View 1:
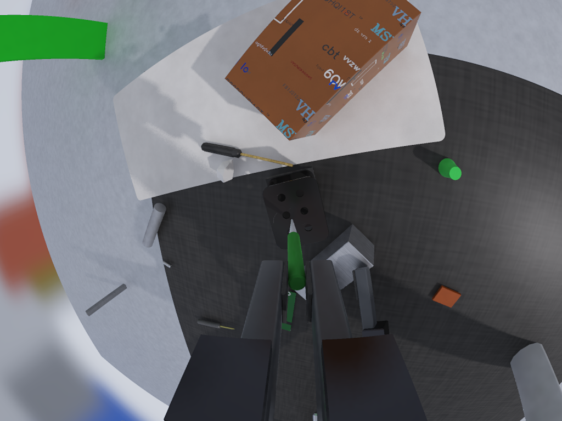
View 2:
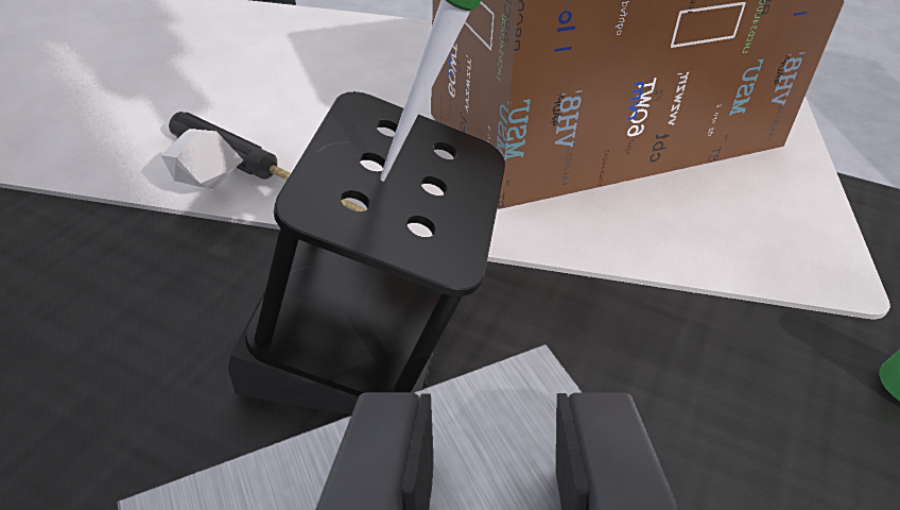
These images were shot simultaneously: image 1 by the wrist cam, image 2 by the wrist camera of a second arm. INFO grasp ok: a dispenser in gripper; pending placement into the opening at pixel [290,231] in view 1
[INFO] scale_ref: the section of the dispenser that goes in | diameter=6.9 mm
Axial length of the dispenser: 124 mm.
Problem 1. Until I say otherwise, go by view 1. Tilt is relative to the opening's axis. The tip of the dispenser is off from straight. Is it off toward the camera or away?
away
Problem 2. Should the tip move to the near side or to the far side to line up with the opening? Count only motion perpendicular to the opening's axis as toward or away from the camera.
far side
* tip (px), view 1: (291, 219)
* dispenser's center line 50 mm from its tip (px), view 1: (293, 236)
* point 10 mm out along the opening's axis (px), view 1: (290, 235)
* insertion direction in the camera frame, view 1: [0.05, -0.27, 0.96]
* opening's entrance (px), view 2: (355, 200)
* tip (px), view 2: (382, 179)
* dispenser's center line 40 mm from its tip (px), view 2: (438, 46)
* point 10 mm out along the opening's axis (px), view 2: (365, 170)
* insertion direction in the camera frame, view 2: [-0.33, 0.67, 0.66]
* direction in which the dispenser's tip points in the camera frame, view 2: [-0.38, 0.68, 0.63]
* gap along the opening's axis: 0.2 mm
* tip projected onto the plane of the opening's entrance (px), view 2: (382, 179)
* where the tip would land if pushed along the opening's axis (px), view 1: (291, 219)
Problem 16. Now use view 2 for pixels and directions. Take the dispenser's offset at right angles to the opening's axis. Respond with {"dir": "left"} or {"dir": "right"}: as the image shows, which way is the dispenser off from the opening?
{"dir": "right"}
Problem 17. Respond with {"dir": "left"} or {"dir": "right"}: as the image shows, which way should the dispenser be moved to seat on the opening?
{"dir": "left"}
